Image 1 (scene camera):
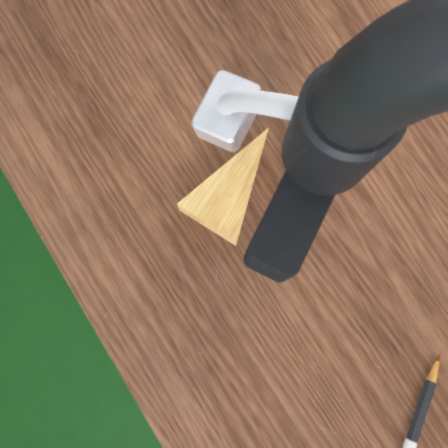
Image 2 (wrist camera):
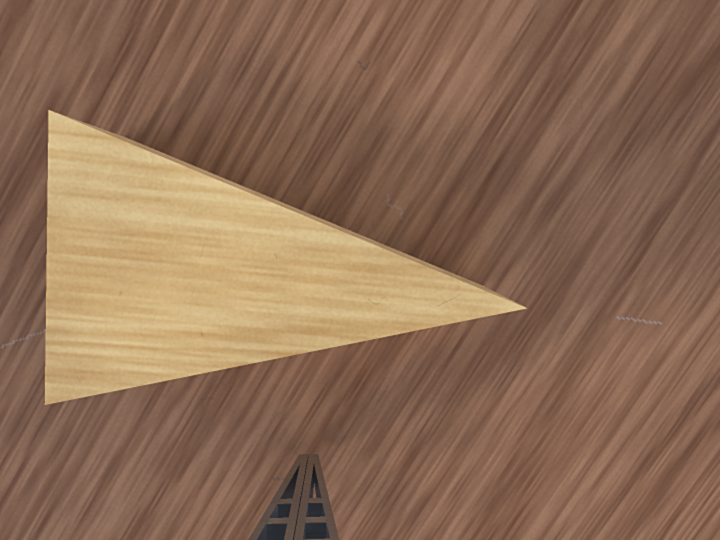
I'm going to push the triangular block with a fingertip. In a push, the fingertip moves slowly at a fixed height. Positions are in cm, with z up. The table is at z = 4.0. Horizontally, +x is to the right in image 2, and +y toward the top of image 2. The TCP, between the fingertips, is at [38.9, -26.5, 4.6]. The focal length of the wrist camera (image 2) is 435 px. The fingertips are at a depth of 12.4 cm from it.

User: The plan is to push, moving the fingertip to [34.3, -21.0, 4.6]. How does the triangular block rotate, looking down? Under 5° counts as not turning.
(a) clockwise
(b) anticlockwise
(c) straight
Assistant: a

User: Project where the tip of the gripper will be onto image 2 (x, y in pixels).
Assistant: [133, 269]

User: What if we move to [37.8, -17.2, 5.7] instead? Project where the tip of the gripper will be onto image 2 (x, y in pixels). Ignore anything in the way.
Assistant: [252, 114]
